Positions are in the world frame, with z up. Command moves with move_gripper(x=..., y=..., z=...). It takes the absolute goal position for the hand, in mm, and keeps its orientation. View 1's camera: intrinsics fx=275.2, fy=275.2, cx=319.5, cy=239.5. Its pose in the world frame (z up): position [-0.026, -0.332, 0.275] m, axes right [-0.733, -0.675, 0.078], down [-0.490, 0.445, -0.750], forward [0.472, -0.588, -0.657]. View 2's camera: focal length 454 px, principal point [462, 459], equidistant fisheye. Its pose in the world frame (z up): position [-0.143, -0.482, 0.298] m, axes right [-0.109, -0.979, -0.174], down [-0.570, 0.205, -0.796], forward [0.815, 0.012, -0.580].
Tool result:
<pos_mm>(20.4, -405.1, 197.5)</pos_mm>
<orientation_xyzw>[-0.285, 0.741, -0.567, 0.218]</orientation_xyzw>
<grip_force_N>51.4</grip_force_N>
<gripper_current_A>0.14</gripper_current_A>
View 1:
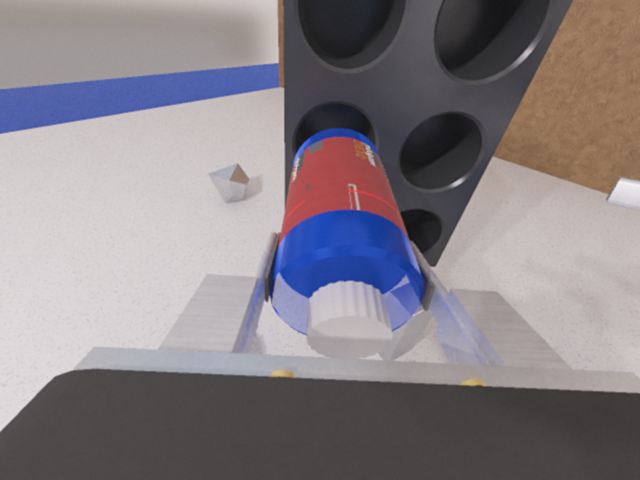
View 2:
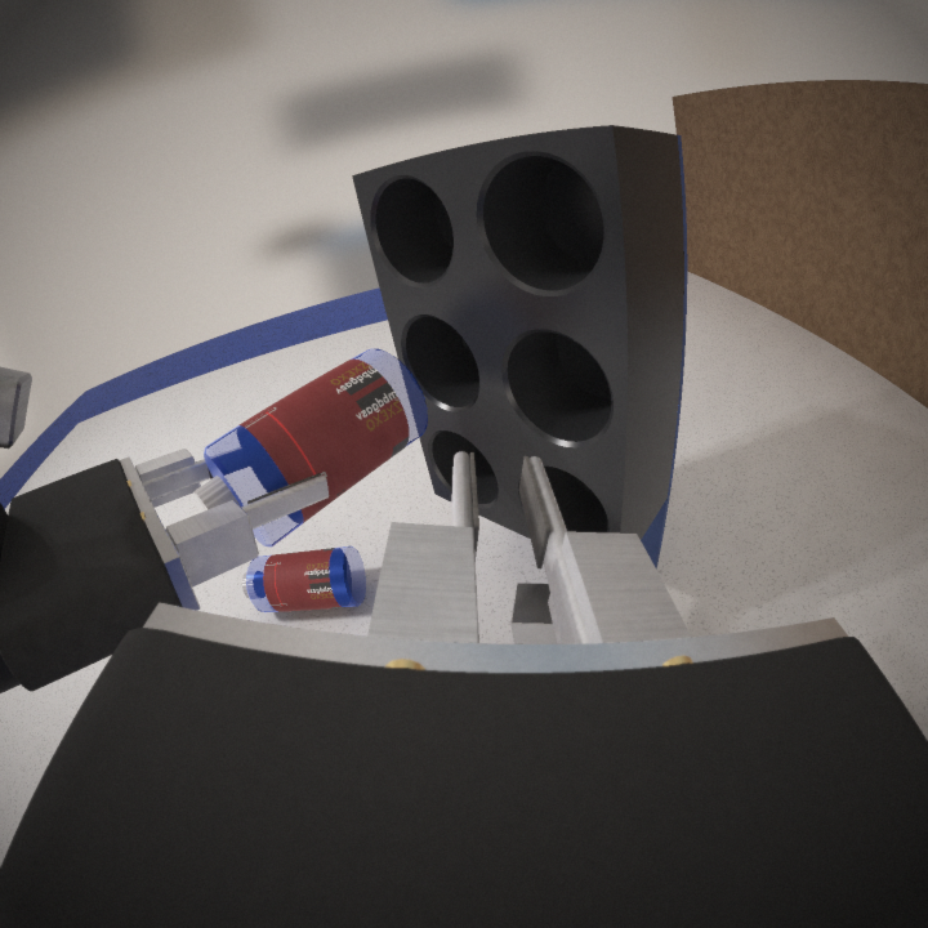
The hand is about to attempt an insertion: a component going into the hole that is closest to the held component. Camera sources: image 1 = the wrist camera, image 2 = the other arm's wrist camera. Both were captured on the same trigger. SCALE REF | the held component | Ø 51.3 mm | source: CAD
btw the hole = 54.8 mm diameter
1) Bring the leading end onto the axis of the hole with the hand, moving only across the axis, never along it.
move_gripper(x=20.4, y=-405.1, z=198.1)
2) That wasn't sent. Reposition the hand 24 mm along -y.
move_gripper(x=20.4, y=-429.1, z=197.5)
